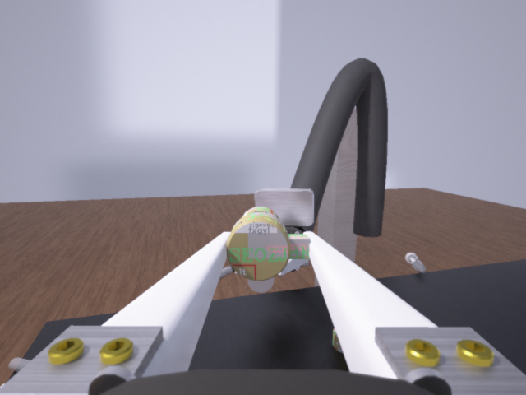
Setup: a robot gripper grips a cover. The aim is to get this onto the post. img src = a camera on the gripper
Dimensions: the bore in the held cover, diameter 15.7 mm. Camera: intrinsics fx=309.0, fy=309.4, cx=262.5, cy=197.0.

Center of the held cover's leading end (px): (260, 226)
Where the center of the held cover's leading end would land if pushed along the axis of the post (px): (261, 225)
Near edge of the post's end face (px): (263, 268)
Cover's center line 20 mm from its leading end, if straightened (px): (257, 236)
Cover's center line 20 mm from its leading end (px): (259, 236)
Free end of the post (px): (260, 280)
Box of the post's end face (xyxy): [247, 268, 273, 292]
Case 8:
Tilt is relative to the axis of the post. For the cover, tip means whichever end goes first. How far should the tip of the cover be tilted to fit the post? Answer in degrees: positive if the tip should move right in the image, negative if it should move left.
+2.5°
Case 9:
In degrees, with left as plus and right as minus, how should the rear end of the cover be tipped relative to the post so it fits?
+2.5°
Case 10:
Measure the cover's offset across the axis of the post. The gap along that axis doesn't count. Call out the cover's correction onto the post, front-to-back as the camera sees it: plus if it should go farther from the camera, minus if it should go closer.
+32.4 mm
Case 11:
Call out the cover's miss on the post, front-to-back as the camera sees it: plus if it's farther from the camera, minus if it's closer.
-32.4 mm
